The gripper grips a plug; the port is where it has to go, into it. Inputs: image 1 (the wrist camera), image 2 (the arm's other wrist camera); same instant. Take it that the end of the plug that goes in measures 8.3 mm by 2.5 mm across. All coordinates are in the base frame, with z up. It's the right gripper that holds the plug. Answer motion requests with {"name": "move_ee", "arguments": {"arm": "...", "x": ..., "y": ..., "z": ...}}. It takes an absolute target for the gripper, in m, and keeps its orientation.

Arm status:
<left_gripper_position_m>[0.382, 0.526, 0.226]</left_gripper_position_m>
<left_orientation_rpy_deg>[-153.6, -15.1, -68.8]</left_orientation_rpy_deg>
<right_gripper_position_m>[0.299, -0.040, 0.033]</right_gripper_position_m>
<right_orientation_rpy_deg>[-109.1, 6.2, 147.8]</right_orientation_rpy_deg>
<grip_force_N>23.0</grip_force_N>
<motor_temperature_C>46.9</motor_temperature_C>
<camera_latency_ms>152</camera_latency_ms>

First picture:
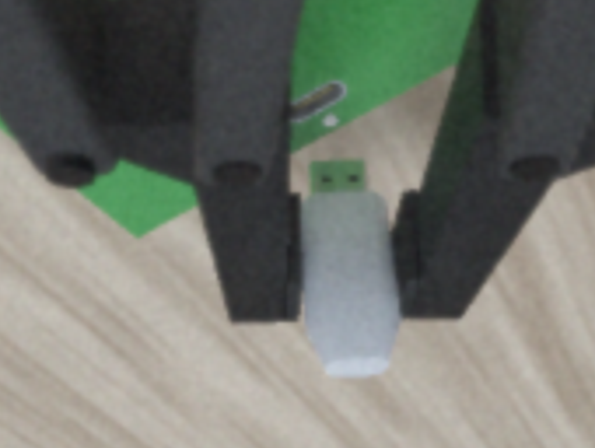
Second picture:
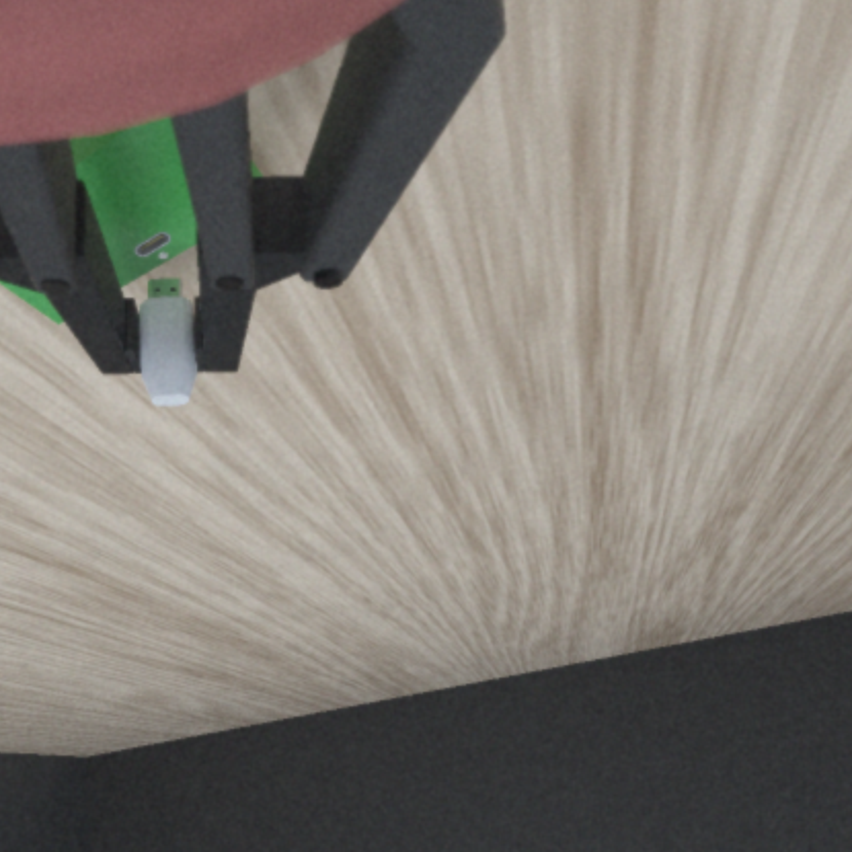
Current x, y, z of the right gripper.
[0.299, -0.040, 0.033]
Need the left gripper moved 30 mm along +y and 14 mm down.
{"name": "move_ee", "arguments": {"arm": "left", "x": 0.382, "y": 0.556, "z": 0.212}}
